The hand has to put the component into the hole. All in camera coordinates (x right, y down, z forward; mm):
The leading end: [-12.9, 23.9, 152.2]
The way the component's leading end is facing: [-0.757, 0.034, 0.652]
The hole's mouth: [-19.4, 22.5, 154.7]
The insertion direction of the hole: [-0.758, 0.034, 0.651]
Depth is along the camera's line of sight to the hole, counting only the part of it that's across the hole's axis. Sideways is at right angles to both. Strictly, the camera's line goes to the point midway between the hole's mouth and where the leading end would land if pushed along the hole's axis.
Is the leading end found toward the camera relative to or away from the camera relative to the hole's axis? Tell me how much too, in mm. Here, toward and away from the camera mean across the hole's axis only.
3 mm away
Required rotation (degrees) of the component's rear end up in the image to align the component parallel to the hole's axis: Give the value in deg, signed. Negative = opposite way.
0
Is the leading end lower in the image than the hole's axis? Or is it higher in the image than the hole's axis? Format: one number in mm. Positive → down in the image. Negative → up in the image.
1
